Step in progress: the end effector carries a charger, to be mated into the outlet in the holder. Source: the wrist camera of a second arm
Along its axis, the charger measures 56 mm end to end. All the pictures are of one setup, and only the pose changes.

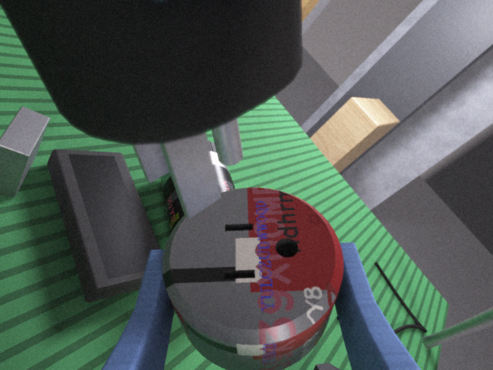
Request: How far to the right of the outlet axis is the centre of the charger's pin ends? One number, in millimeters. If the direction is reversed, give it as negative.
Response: -9.9
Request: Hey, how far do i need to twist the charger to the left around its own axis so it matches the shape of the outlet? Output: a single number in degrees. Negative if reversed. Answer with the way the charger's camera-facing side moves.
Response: 40
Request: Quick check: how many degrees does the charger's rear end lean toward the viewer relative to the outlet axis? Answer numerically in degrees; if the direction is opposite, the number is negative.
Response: -4
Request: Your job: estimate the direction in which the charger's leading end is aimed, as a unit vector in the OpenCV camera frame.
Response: [0.12, 0.74, 0.66]

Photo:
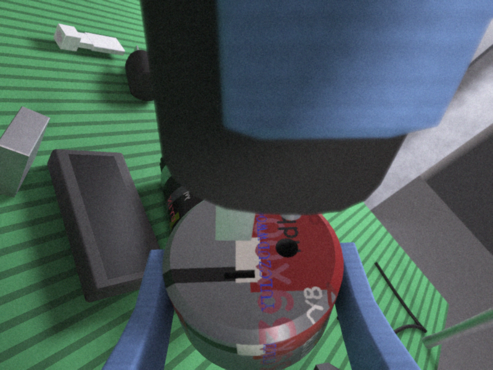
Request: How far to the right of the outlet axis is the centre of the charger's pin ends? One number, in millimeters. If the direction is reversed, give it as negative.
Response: -0.3
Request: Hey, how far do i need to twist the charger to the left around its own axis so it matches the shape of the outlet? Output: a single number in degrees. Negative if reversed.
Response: 0
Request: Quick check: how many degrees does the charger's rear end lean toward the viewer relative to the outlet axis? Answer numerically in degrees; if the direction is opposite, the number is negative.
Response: 1
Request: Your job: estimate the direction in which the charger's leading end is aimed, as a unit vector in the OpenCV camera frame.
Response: [-0.08, 0.68, 0.73]

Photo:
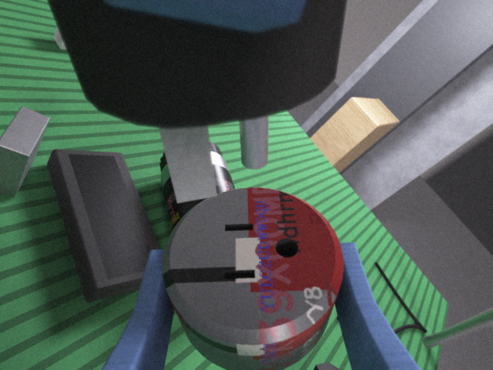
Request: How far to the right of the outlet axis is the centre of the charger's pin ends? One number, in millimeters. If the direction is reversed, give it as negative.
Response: -6.8
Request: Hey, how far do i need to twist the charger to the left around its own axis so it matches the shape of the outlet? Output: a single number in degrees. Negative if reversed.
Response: 11
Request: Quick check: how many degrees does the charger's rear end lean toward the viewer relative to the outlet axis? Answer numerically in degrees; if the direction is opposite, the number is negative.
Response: -4
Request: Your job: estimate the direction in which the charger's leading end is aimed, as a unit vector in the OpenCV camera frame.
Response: [0.04, 0.74, 0.67]

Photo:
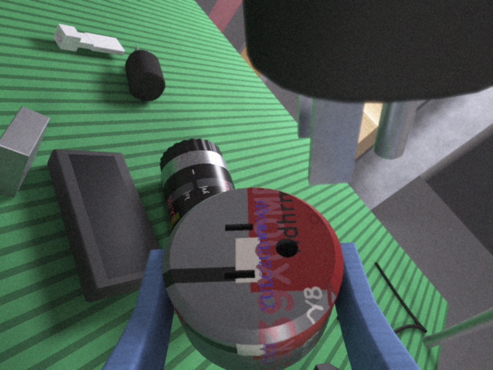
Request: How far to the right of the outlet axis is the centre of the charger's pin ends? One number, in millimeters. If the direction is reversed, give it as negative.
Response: 15.1
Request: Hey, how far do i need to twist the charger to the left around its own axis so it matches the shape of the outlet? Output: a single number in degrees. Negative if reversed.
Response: 0
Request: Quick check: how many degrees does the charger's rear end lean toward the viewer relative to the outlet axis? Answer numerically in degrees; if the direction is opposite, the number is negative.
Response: -3
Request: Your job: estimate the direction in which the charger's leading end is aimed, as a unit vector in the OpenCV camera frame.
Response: [0.08, 0.74, 0.67]

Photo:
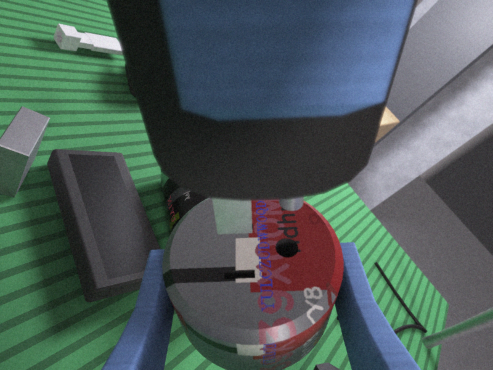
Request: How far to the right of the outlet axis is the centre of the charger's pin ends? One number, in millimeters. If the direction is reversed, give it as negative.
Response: 0.0
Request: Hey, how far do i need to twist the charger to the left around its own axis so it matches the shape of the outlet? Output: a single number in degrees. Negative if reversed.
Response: 0
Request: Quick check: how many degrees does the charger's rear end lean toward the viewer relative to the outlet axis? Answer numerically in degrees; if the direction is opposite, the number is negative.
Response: 0
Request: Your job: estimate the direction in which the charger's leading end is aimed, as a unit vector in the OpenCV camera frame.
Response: [0.03, 0.70, 0.72]

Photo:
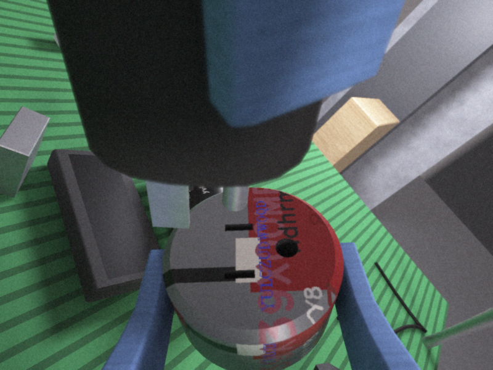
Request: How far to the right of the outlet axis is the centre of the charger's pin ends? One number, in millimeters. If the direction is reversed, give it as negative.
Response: -11.0
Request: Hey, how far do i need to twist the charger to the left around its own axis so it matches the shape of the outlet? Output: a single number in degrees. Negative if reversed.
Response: -2
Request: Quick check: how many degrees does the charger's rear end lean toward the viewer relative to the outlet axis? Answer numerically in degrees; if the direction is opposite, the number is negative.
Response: -2
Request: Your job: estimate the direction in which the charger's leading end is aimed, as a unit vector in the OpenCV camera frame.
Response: [-0.08, 0.73, 0.68]

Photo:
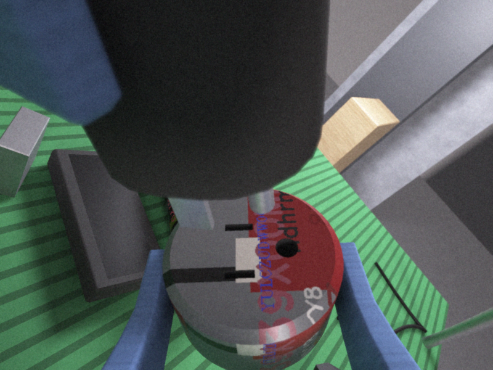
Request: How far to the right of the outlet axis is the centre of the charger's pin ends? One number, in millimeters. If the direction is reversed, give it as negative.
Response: -5.6
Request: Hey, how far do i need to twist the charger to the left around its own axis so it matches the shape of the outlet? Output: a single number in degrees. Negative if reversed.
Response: -14
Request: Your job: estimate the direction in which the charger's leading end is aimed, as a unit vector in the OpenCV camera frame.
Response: [0.12, 0.69, 0.71]

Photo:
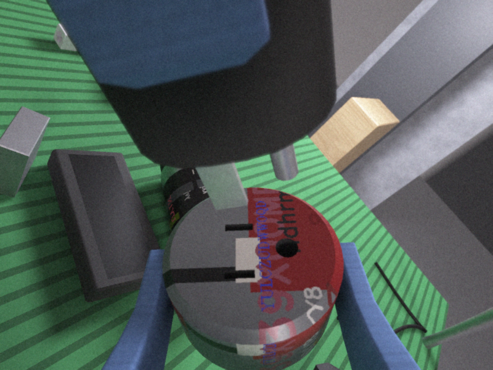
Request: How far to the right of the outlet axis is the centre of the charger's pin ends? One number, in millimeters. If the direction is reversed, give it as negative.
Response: -0.5
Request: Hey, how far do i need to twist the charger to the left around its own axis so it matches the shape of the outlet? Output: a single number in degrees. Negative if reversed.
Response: -2
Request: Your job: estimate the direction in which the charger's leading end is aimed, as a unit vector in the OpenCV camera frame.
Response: [0.24, 0.68, 0.69]
